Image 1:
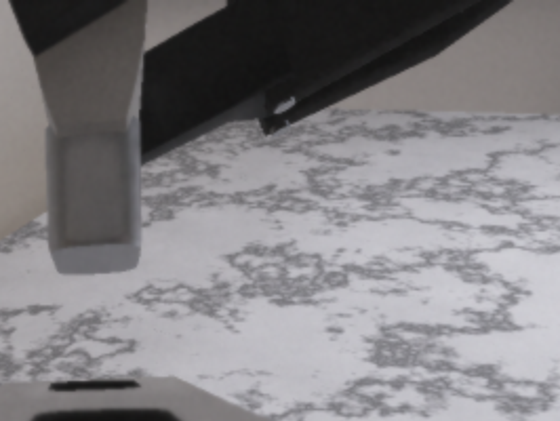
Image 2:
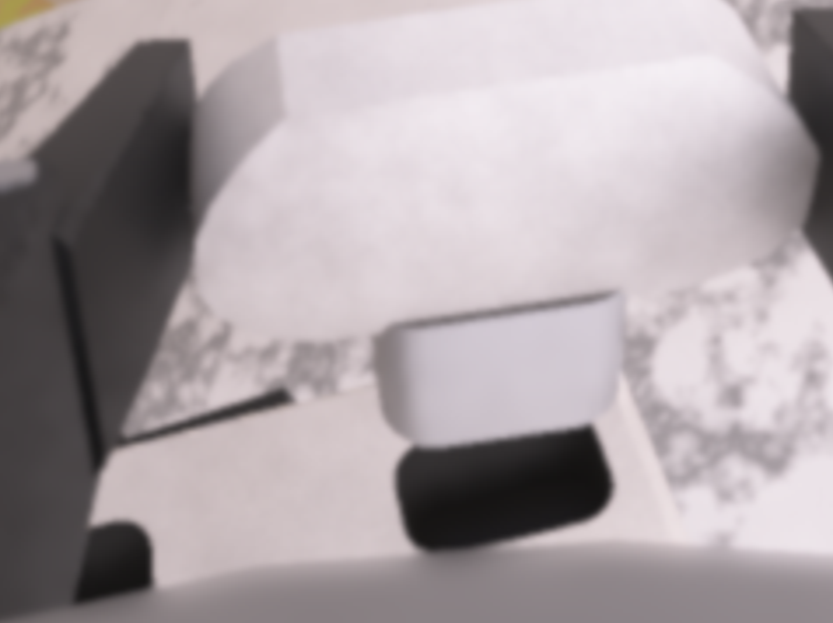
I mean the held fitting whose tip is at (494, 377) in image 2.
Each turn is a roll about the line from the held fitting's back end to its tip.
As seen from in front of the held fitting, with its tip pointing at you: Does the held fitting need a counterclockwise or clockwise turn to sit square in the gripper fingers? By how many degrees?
9° counterclockwise
